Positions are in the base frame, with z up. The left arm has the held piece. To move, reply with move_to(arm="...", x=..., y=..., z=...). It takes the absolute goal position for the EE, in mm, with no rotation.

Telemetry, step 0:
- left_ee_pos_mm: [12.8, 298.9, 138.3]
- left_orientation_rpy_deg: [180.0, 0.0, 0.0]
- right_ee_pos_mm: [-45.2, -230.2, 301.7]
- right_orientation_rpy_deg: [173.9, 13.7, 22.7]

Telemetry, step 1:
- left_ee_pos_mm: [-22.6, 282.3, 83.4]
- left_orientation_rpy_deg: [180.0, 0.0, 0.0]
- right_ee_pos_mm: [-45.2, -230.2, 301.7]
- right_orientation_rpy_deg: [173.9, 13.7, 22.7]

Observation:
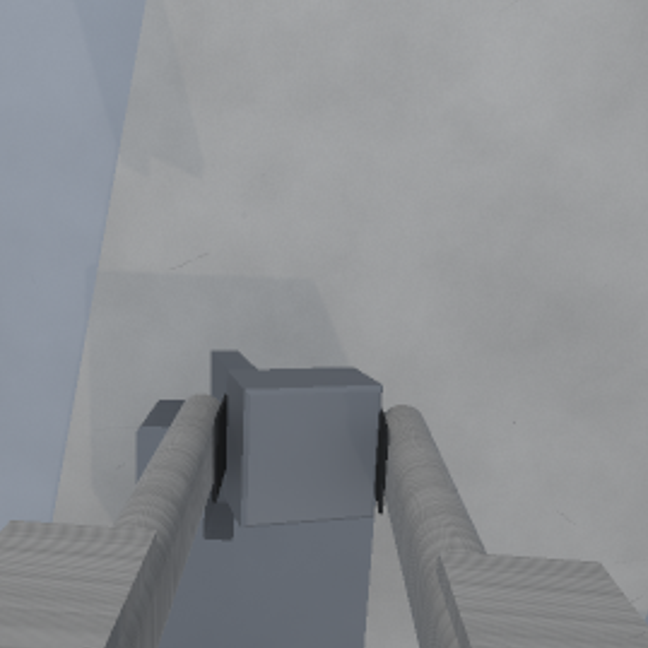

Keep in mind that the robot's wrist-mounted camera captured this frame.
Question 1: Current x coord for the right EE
-45.2 mm

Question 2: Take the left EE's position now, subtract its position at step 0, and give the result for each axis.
[-35.4, -16.6, -54.9]
